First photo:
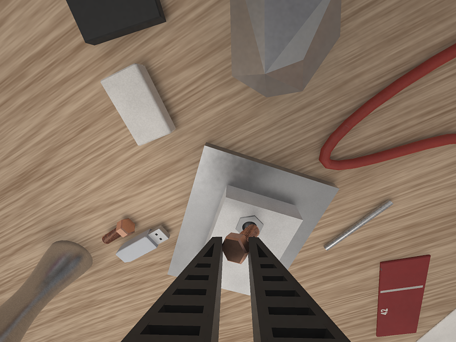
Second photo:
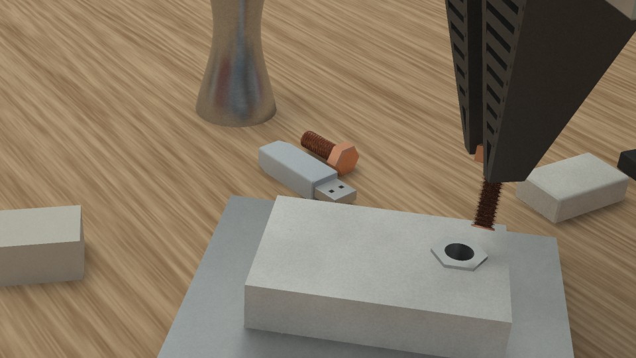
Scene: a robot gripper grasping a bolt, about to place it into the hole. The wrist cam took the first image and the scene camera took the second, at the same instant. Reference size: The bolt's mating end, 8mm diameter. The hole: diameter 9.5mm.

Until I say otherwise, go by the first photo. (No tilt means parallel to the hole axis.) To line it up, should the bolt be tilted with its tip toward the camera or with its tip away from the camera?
Tilt it 20° with its tip toward the camera.

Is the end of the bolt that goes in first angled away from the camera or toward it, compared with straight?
away

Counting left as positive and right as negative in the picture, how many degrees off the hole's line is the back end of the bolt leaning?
25°

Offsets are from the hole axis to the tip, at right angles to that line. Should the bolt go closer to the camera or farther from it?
Farther

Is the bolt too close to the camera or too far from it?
Too close

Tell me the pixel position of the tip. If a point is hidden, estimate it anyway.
(253, 230)

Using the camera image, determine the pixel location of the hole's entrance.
(249, 227)

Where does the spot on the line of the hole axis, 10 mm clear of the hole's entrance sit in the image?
(250, 238)

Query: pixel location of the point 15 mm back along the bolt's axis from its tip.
(242, 241)

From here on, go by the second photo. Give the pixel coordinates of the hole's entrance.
(459, 251)

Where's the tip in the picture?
(482, 228)

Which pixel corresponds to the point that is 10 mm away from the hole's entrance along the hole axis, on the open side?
(463, 225)

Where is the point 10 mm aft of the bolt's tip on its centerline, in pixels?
(489, 197)

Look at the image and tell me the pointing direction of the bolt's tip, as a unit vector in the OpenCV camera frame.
[-0.22, 0.98, 0.01]

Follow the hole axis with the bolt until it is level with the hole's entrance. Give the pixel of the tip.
(477, 253)

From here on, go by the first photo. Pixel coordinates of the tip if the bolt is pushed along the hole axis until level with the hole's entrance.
(252, 220)

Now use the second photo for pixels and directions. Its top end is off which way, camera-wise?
Away from the camera.

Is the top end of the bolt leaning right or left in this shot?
Right.

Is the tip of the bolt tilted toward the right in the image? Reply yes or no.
no
